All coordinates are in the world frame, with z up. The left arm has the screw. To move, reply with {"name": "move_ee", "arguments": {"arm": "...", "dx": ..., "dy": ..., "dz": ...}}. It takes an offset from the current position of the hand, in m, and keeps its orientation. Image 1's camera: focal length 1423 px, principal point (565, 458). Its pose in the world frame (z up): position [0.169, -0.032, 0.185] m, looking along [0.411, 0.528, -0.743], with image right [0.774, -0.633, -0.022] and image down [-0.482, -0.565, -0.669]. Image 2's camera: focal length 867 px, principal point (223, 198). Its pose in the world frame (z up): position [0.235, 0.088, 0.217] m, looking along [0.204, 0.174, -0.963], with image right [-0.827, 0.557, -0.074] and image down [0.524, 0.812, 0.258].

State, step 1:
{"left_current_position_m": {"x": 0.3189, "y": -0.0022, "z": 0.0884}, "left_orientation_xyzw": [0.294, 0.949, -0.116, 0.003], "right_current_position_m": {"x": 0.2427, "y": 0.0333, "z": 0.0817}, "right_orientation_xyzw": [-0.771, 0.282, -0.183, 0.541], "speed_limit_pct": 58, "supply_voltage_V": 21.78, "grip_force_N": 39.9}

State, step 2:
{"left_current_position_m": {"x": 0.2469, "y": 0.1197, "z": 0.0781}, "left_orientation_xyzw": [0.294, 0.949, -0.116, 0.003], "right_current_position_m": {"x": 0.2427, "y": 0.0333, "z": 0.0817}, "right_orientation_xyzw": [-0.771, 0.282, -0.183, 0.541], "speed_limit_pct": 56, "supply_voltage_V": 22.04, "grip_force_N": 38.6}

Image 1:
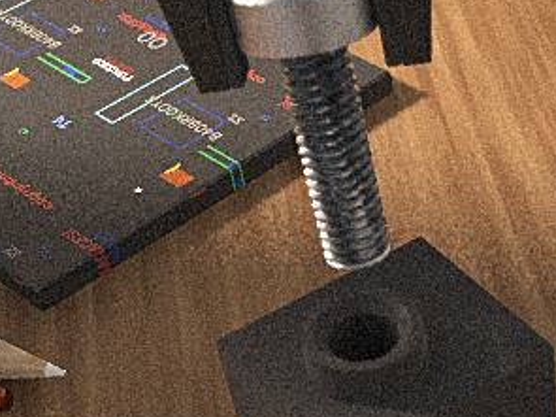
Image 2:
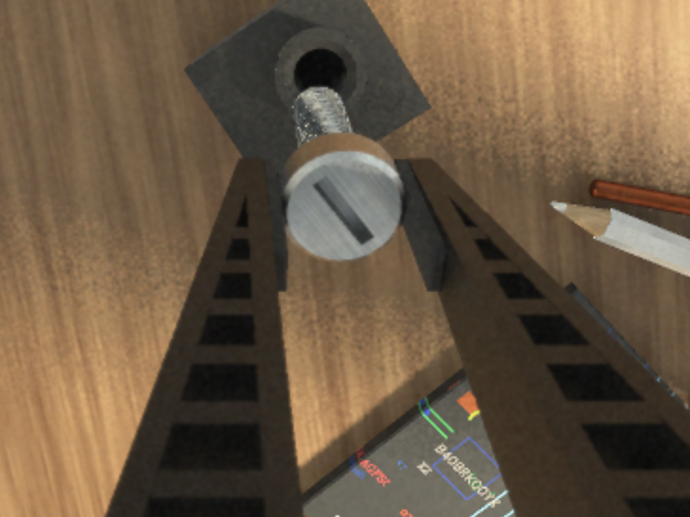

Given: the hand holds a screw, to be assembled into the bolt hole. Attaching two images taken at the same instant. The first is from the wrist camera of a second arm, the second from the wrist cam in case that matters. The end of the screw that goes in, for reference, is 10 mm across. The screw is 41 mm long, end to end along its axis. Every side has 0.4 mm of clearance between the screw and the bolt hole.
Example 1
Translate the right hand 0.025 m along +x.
{"name": "move_ee", "arguments": {"arm": "right", "dx": 0.0250, "dy": 0.0000, "dz": 0.0000}}

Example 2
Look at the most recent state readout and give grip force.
38.6 N

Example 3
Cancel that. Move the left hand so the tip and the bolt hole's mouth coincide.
{"name": "move_ee", "arguments": {"arm": "left", "dx": -0.0035, "dy": -0.0040, "dz": -0.0094}}
